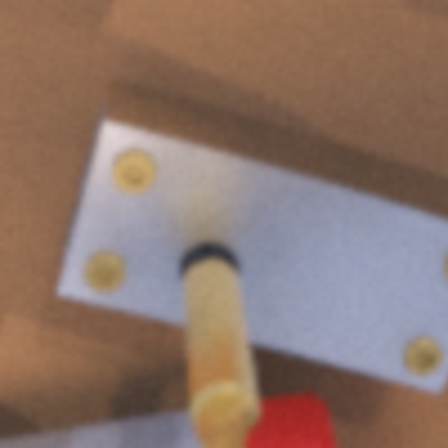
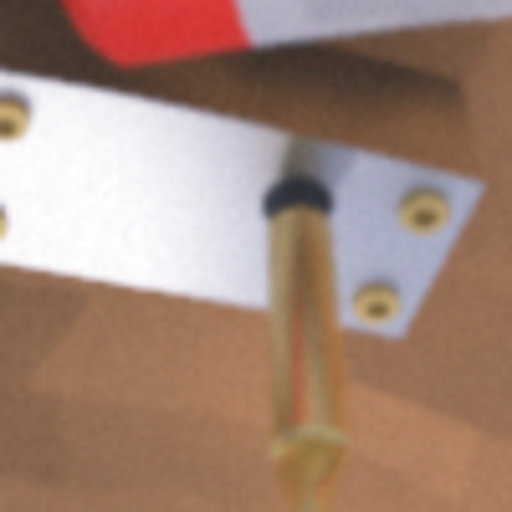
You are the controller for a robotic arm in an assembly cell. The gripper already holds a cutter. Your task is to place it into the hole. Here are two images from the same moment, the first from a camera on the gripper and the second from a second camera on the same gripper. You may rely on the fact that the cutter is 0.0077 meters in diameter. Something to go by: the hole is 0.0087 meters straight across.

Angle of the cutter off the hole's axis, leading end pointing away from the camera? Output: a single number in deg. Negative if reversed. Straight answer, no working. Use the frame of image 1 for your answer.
0

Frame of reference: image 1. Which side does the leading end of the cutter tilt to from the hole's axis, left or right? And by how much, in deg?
0°

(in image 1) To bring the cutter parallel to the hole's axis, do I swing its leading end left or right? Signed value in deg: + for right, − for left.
0

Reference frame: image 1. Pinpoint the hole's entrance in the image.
(209, 269)

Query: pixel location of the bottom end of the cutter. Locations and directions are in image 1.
(210, 283)

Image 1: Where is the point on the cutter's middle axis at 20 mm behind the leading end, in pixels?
(218, 355)

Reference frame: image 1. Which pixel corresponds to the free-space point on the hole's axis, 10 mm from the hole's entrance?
(212, 301)

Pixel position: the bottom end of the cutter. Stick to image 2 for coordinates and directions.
(299, 229)

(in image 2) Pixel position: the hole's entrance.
(297, 204)

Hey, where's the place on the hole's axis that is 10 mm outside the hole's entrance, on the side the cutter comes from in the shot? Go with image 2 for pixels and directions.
(301, 261)

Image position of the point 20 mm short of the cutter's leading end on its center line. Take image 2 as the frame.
(306, 356)

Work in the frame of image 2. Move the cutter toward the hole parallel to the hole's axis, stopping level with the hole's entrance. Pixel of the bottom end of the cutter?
(297, 204)

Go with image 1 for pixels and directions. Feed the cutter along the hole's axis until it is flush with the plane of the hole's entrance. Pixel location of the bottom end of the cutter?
(209, 269)
